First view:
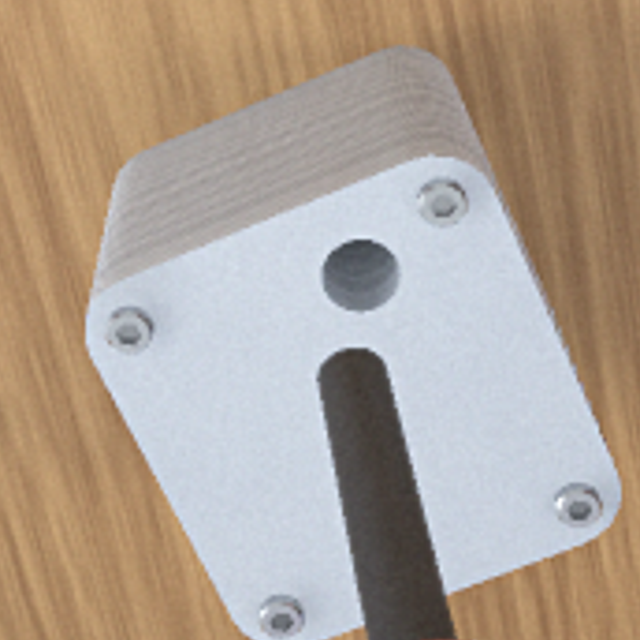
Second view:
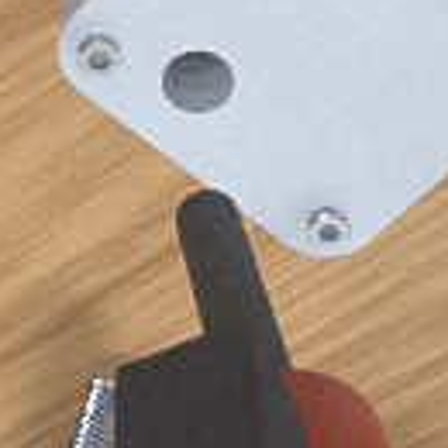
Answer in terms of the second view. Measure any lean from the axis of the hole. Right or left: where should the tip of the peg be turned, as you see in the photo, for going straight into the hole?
right
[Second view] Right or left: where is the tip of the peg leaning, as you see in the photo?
left
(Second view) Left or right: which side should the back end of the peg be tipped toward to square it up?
Left
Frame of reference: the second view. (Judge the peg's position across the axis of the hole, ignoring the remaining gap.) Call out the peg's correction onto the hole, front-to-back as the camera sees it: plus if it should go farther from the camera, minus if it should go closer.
-2.5 mm
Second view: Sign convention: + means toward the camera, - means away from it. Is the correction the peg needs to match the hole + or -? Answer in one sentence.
The correction is +.
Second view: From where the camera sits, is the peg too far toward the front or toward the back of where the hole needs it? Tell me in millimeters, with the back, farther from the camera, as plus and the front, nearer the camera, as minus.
+2.5 mm
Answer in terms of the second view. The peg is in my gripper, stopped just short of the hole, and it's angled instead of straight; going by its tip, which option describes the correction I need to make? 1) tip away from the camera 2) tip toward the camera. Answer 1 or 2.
2
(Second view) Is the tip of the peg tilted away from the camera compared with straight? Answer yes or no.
yes
